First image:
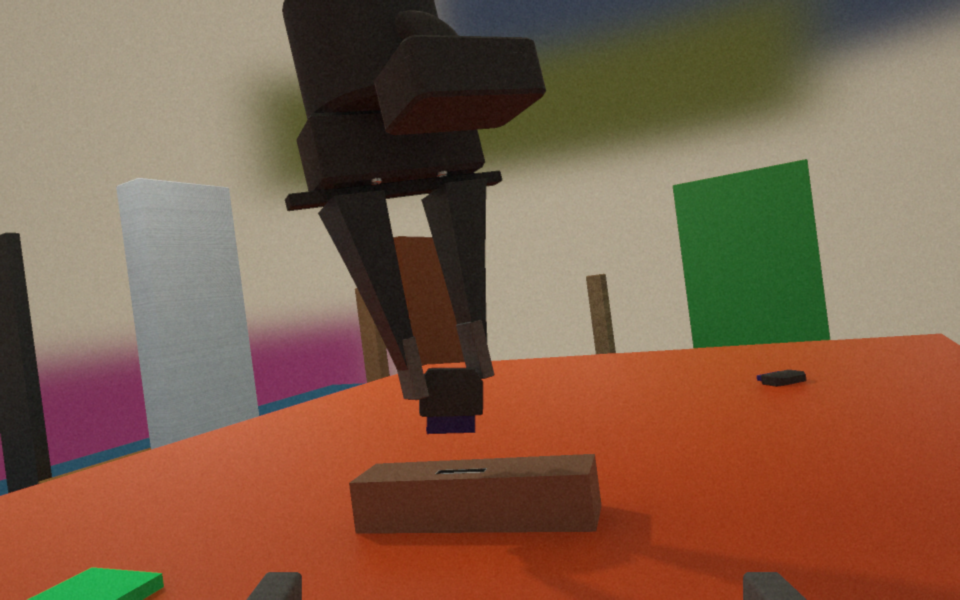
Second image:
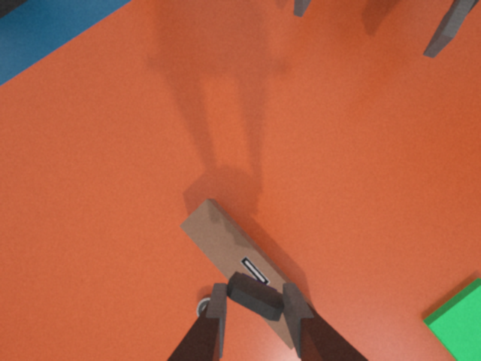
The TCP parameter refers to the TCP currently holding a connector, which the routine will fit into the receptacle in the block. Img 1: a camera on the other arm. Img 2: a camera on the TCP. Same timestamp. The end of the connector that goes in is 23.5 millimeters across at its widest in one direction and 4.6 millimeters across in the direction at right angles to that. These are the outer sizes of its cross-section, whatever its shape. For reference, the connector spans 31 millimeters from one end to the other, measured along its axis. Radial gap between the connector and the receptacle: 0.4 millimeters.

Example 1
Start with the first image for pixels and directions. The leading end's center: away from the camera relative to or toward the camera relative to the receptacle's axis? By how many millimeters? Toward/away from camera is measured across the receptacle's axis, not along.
0.2 mm away
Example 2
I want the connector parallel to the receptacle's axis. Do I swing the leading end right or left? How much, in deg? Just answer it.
8° right
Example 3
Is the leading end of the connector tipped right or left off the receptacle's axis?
left
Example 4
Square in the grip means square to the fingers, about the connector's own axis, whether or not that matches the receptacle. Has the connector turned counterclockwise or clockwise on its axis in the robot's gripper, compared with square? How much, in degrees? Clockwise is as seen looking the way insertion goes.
23° clockwise
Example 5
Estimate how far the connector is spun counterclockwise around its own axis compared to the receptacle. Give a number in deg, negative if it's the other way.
24
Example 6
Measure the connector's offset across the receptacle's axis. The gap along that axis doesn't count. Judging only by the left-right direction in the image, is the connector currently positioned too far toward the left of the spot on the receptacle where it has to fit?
Yes
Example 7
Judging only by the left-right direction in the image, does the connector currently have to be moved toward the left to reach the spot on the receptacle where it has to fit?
No
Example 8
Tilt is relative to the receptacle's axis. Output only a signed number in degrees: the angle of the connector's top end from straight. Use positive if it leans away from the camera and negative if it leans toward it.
-2
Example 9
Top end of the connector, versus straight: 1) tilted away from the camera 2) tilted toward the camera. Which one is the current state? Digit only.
2
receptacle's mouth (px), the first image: (461, 471)
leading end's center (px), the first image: (450, 432)
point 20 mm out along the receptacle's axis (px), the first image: (455, 430)
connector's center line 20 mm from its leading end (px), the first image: (451, 391)
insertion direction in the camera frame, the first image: [0.13, 0.99, 0.00]
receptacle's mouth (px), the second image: (254, 271)
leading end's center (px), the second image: (258, 284)
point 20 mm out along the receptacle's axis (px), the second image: (254, 282)
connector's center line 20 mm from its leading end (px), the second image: (254, 295)
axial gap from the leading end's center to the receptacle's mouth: 19.2 mm
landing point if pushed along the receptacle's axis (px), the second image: (257, 273)
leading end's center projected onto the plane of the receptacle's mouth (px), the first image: (456, 471)
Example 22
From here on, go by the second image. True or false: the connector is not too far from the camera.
False
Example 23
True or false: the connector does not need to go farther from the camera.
True
